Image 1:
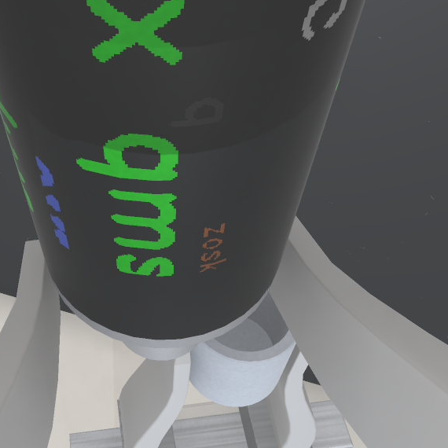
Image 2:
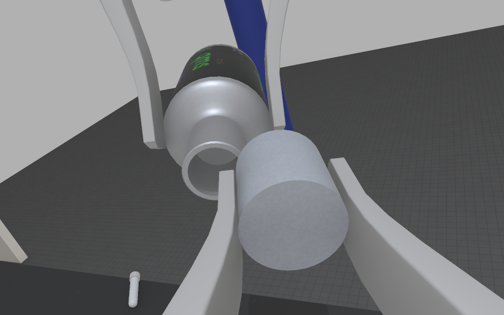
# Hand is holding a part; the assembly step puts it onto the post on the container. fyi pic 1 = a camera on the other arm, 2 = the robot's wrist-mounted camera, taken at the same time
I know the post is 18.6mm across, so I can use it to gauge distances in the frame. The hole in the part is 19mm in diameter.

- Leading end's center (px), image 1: [244, 307]
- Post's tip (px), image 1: [160, 317]
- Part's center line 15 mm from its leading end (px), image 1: [236, 338]
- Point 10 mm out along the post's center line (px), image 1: [160, 337]
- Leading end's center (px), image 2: [278, 169]
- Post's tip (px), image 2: [215, 172]
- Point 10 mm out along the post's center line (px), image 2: [214, 191]
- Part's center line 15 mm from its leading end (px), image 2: [286, 199]
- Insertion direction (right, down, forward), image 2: [-0.06, -0.45, 0.89]
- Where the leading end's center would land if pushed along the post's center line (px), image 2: [278, 166]
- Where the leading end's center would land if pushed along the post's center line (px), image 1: [245, 304]
